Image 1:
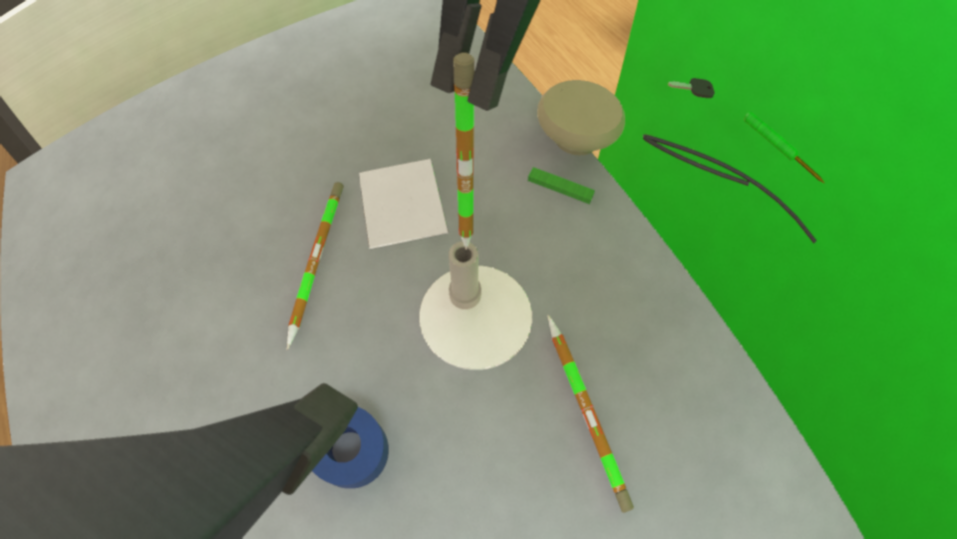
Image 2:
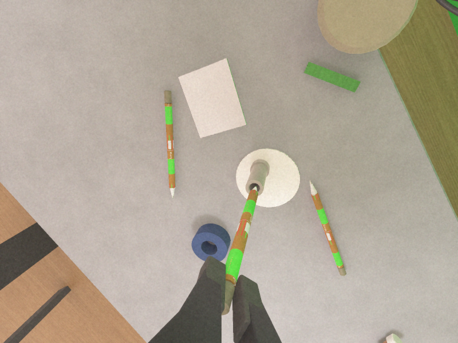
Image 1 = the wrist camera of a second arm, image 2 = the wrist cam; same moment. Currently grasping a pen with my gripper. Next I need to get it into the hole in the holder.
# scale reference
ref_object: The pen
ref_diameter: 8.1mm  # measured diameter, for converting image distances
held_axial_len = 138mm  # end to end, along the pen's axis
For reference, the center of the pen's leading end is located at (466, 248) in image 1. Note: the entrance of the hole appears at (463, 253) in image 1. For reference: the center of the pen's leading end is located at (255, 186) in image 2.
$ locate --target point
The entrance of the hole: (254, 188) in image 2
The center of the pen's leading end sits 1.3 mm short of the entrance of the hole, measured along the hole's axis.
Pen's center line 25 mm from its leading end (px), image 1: (465, 224)
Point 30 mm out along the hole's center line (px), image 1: (461, 226)
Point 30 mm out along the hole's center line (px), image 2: (249, 203)
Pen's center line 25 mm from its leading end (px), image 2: (252, 197)
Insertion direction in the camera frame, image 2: [0.22, -0.37, 0.90]
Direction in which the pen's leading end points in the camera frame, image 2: [0.21, -0.33, 0.92]
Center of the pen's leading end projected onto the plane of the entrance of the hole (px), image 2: (256, 185)
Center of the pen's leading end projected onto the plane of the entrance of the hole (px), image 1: (466, 249)

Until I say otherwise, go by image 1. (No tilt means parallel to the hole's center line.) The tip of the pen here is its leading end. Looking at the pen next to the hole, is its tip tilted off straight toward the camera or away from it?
Its tip is tilted off toward the camera.

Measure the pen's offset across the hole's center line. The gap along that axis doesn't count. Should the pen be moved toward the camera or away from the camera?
toward the camera

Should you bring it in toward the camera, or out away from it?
In toward the camera

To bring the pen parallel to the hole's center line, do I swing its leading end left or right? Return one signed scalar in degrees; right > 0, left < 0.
1
